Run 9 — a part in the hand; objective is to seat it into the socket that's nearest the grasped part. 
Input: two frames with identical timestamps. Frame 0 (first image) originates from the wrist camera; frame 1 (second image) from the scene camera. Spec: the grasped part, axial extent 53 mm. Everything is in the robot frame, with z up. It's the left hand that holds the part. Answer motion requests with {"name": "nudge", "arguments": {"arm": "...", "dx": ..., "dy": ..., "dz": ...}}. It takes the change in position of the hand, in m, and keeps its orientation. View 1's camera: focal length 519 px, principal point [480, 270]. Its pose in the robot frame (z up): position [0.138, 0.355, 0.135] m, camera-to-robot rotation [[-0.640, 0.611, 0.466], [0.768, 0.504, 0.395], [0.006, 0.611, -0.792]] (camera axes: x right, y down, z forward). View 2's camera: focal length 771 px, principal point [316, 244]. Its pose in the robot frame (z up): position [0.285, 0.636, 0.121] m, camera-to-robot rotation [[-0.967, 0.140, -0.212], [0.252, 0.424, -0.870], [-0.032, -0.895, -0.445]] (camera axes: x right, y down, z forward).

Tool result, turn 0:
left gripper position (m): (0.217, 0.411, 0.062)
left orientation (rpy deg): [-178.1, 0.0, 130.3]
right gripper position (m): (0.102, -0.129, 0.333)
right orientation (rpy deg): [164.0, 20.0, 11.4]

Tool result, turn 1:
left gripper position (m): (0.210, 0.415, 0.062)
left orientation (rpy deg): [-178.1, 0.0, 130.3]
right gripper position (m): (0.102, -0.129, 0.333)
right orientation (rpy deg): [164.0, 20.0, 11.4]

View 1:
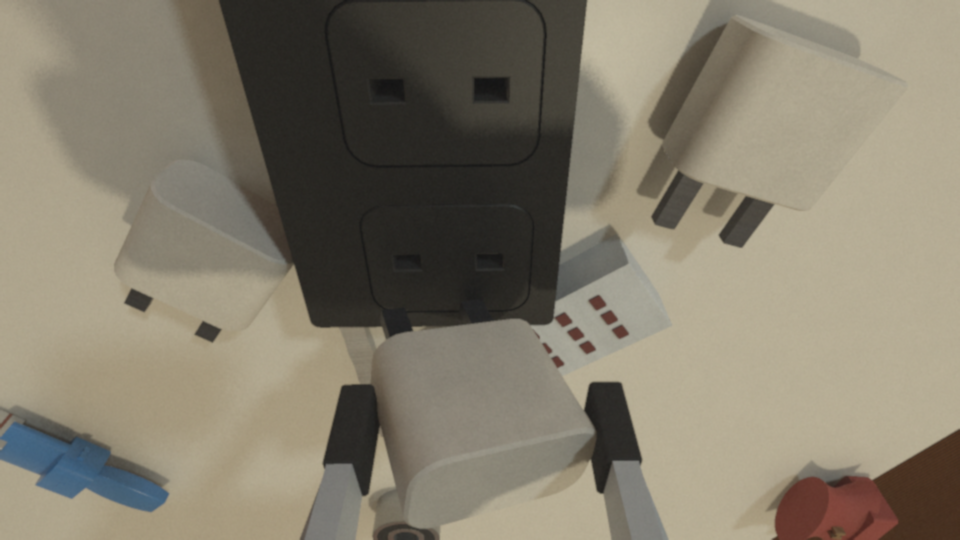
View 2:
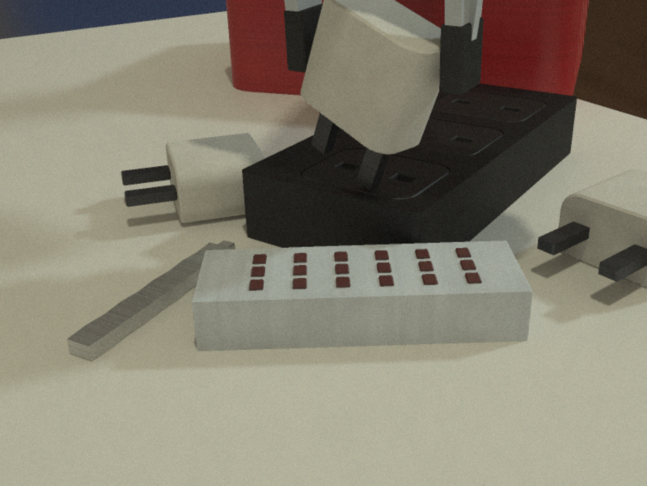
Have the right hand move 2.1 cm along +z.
{"name": "nudge", "arguments": {"arm": "right", "dx": 0.000, "dy": 0.000, "dz": 0.021}}
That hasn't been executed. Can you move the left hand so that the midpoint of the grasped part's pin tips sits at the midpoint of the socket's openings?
{"name": "nudge", "arguments": {"arm": "left", "dx": -0.012, "dy": -0.004, "dz": -0.005}}
